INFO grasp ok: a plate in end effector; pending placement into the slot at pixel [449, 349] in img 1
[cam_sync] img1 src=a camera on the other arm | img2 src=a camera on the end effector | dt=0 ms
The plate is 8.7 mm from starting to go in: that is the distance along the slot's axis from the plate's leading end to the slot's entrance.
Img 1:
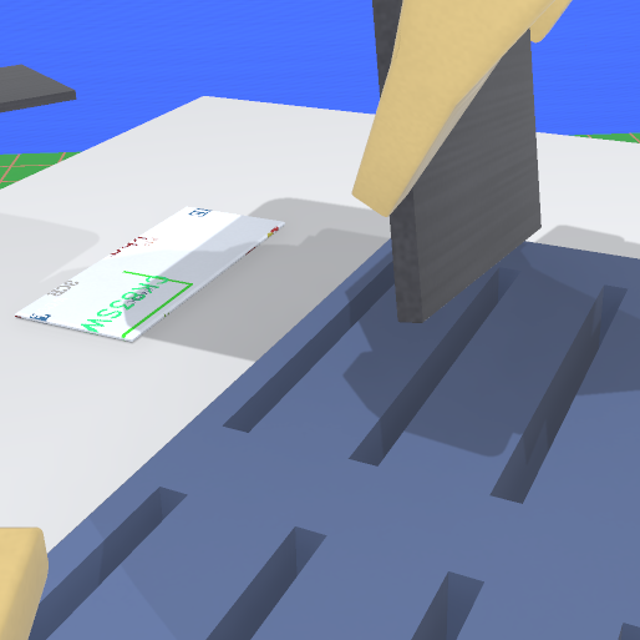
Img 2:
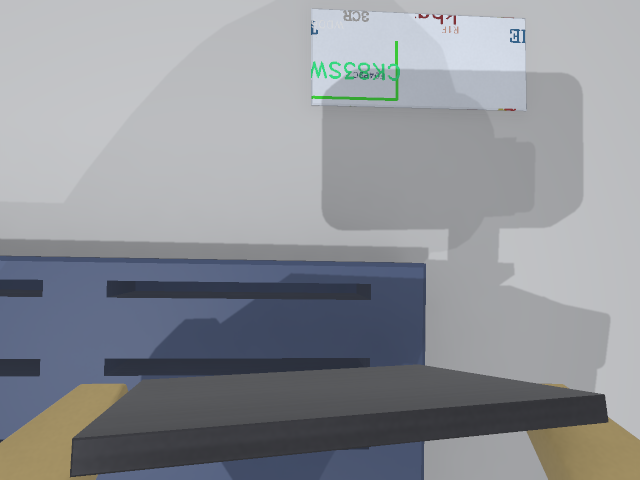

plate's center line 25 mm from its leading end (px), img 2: (317, 394)
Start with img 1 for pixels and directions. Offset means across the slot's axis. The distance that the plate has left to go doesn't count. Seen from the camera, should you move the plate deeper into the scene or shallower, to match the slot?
Shallower
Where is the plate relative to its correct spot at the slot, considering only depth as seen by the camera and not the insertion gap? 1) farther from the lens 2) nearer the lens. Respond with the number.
1
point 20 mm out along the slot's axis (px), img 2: (232, 390)
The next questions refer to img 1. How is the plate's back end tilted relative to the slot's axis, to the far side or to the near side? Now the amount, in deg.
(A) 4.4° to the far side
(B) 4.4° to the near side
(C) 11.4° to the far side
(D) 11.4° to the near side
C
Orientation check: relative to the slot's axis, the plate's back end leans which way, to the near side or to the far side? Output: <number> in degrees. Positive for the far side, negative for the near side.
11.4
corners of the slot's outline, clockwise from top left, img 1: (499, 267), (521, 270), (377, 466), (348, 458)
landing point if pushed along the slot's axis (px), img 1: (479, 316)
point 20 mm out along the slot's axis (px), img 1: (452, 227)
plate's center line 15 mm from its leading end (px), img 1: (475, 174)
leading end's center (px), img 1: (481, 267)
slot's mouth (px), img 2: (240, 366)
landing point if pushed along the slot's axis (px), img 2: (290, 370)
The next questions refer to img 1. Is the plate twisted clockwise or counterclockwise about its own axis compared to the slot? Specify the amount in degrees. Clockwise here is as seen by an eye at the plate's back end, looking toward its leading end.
counterclockwise, 1.2°
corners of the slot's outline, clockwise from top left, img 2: (104, 358), (370, 358), (369, 374), (103, 375)
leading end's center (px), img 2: (291, 379)
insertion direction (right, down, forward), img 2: [-0.09, 0.03, 1.00]
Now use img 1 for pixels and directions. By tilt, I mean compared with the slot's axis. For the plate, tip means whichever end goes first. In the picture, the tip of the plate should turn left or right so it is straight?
left
